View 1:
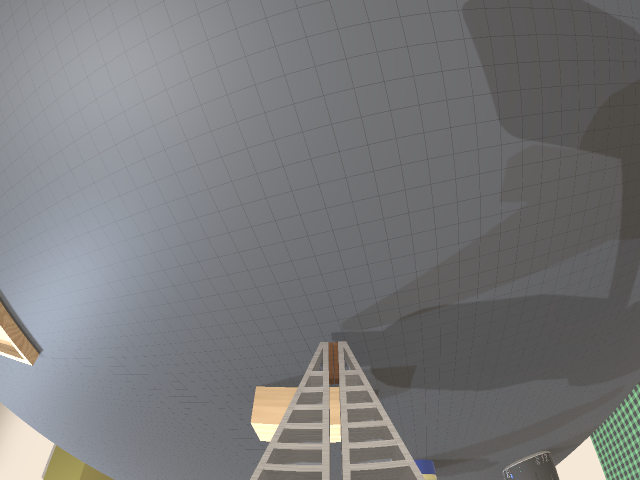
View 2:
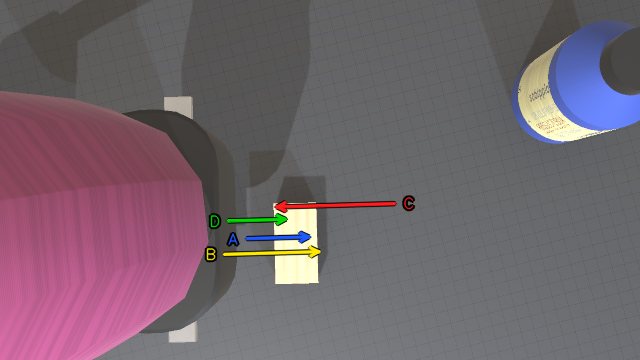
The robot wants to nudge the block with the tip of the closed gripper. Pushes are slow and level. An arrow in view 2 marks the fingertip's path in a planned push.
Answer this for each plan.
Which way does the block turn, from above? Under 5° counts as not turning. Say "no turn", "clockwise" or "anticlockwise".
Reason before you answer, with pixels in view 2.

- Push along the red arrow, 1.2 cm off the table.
Center of mass: (296, 242)
Path: (394, 203) to (277, 206)
Looking along the push, its line passes 2.2 cm right of the center of mass.
Pushing on the right turns it counterclockwise.
Answer: anticlockwise
